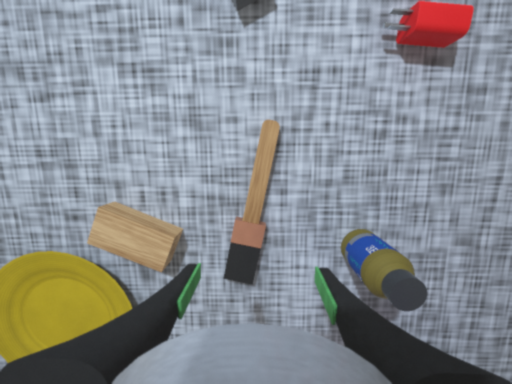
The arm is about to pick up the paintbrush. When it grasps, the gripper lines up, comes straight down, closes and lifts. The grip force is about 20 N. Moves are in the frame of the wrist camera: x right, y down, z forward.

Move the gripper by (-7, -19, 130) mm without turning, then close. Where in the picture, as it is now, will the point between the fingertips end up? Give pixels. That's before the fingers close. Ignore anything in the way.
(250, 216)

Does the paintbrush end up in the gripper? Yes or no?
Yes

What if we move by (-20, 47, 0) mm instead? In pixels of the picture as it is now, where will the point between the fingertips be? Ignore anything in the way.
(223, 354)

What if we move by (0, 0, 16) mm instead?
(257, 263)
